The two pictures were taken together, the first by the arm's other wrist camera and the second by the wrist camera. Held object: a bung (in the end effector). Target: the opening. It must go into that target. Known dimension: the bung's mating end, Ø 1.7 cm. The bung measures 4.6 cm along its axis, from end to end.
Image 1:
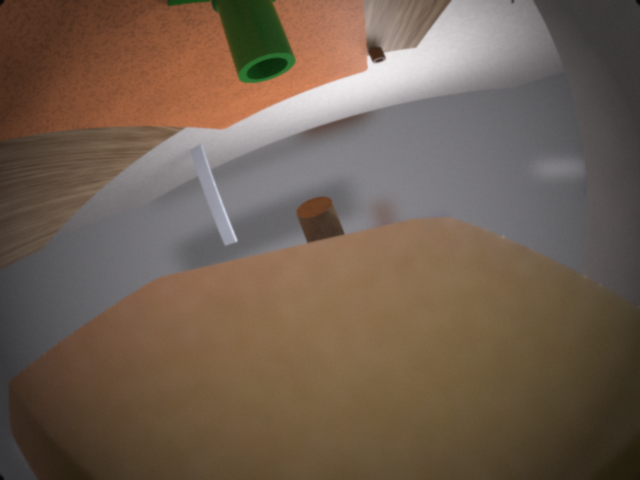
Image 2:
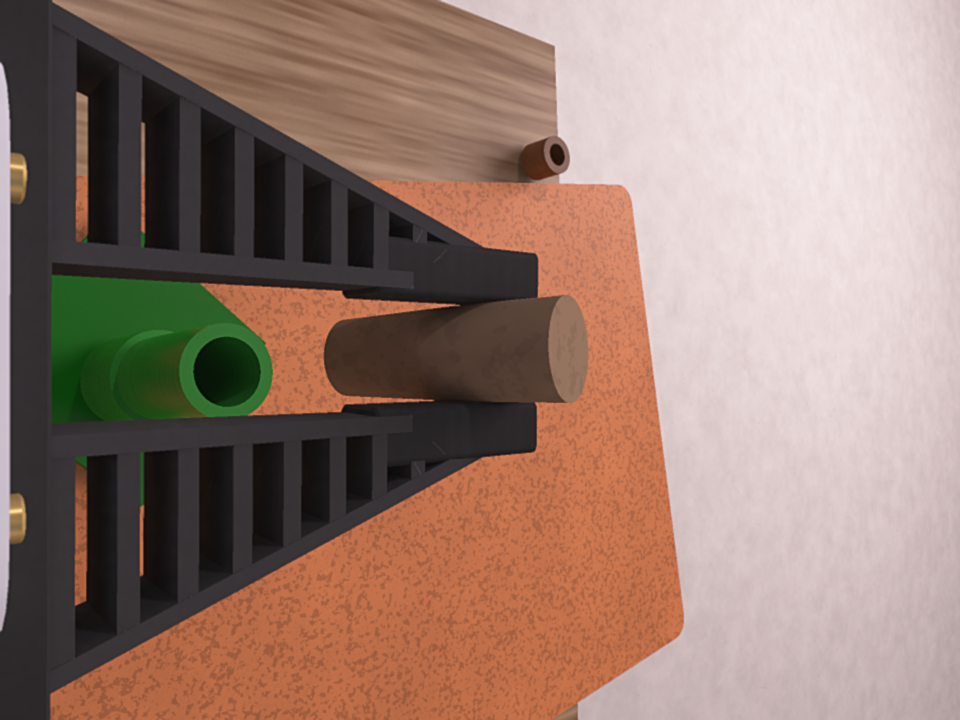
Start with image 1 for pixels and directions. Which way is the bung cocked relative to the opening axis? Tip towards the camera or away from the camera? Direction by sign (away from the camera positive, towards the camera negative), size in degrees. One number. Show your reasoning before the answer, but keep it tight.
If it were straight, the bung would be seen about 98° from end-on
It's seen about 118° from end-on
Its rear end leans 118 - 98 = 20° away from the camera, so its tip points towards the camera
Answer: -20
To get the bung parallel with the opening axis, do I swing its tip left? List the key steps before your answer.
Tip at (313, 206)
10 mm back along its center line: (321, 226)
If it were straight, that would be at (321, 230)
The difference has a component of 0.8 px right
At about 2.46 px/mm, that's 0.8 / 2.46 = 0.3 mm
Its rear end leans asin(0.3 / 10) = 2° that way, so its tip points left
Answer: no
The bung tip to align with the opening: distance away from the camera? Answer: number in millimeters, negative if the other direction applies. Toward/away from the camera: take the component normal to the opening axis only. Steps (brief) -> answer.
Image 1: tip at (313, 206), opening at (267, 68)
Image 2: tip at (348, 357), opening at (228, 371)
Let g be the gap along the axis, d the offset away from image 1's camera, and s the offset to the right in image 1
s ≈ -0.3 mm
In image 1 it looks 53.9 mm out along the axis: 0.9 g + 0.44 d = 53.9
In image 2 it looks 22.3 mm out along the axis: 0.41 g + 0.89 d + 0.2 s = 22.3
Solving: g = 61.4 mm, d = -3.2 mm
Answer: 3.2
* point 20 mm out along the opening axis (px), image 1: (281, 109)
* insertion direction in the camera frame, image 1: [-0.31, -0.91, -0.27]
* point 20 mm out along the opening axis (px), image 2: (264, 368)
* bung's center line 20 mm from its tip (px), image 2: (437, 354)
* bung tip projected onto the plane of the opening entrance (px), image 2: (214, 370)
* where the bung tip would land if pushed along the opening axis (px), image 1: (265, 65)
